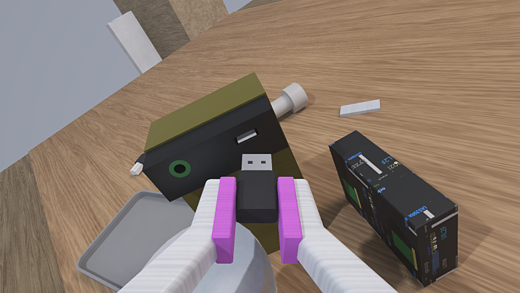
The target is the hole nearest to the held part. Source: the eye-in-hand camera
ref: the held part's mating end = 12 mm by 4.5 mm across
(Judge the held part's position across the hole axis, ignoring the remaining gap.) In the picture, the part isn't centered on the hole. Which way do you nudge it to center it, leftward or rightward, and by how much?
Leftward, 2 mm
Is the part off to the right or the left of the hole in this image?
The right
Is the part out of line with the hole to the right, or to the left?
right
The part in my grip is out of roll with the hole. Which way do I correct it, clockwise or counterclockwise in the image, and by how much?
Counterclockwise, by 22.9°.
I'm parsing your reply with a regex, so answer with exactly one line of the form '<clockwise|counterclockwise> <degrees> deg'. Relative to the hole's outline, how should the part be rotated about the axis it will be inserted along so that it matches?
counterclockwise 22.9 deg
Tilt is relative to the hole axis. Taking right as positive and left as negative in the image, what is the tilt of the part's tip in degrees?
10.8°
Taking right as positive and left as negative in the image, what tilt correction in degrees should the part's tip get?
-10.8°
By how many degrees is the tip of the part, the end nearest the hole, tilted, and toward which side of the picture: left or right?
10.8° to the right
